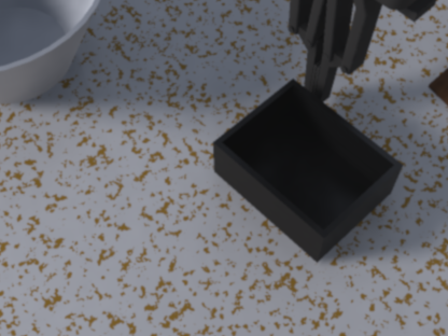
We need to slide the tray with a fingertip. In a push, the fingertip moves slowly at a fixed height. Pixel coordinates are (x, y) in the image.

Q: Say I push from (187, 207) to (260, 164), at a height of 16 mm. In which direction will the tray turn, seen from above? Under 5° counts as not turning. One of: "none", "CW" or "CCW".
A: CW
